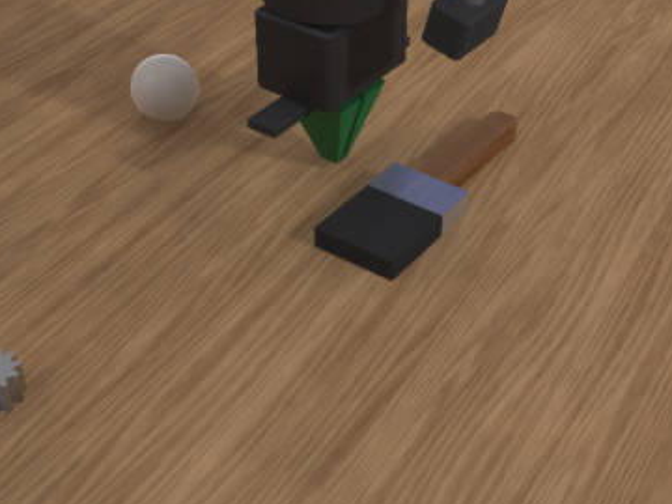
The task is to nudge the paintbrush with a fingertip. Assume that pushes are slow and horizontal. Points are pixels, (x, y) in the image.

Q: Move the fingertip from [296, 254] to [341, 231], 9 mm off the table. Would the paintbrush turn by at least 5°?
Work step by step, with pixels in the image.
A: In the image, it goes mostly right.
The center of mass is at [422, 194].
The push's line passes through the center of mass.
Pushing right, through the center of mass, slides it with almost no turn.
Answer: No.
